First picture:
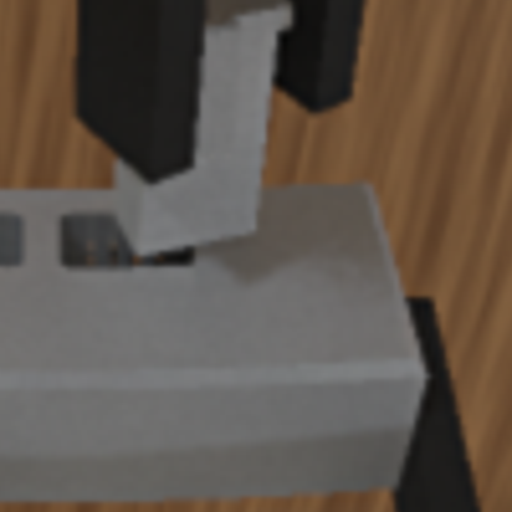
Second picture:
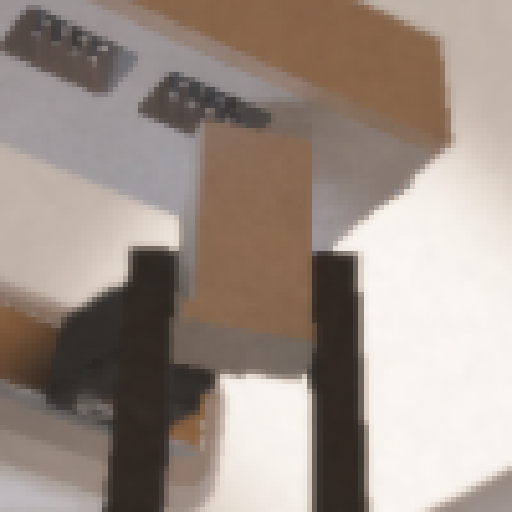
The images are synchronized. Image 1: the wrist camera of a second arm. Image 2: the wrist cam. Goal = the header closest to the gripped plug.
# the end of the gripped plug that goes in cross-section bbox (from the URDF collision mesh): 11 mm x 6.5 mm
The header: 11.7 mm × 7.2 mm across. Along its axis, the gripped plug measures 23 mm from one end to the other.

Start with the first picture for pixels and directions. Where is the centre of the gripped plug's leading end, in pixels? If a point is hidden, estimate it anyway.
[184, 223]
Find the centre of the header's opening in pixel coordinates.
[126, 239]
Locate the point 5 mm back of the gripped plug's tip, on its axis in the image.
[187, 179]
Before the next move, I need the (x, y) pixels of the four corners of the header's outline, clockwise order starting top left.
[58, 213], [189, 212], [196, 266], [59, 267]
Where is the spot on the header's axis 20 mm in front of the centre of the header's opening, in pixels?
[136, 54]
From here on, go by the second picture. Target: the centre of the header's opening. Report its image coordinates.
[205, 113]
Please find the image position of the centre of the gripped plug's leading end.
[247, 148]
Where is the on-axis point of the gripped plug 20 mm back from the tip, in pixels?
[243, 320]
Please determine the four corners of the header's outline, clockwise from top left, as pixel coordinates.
[171, 69], [277, 115], [237, 155], [133, 111]
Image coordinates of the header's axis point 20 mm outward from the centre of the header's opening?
[194, 284]
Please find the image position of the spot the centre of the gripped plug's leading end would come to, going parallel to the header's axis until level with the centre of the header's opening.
[248, 133]
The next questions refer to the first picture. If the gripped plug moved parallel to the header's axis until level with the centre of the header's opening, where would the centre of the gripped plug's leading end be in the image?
[182, 240]
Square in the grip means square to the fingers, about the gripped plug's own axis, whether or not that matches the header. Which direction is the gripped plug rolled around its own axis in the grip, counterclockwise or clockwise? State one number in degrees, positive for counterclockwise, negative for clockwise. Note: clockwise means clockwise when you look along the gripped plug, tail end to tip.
-16
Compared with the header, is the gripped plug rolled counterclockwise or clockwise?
Counterclockwise
